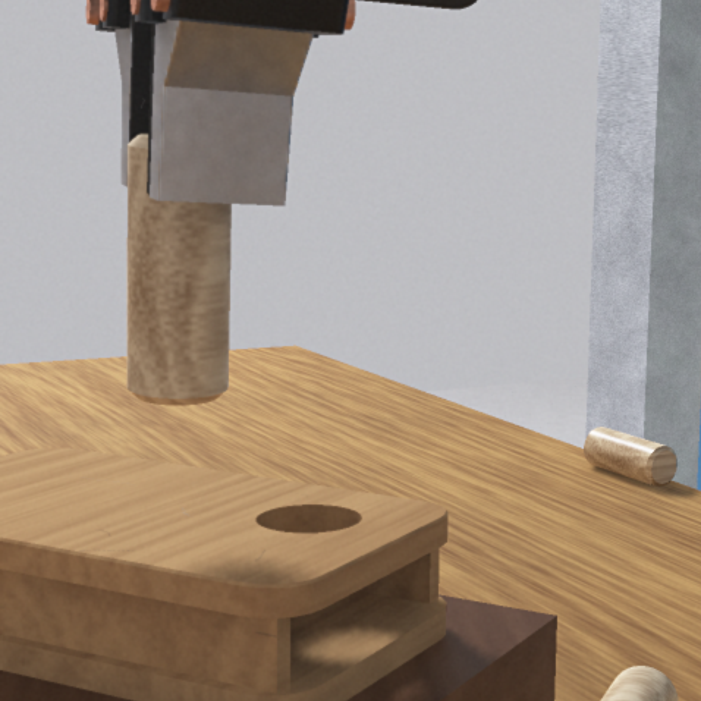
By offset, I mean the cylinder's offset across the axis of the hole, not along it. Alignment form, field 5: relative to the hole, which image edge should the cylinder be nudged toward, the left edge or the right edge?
Right edge
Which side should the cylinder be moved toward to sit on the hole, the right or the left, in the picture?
right
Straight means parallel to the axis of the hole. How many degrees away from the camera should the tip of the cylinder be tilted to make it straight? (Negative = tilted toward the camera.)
-3°
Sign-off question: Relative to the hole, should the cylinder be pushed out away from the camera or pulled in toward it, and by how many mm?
Out away from the camera, 3.3 mm
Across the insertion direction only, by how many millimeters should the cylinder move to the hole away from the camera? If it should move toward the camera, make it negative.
+3.3 mm
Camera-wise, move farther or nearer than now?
Farther
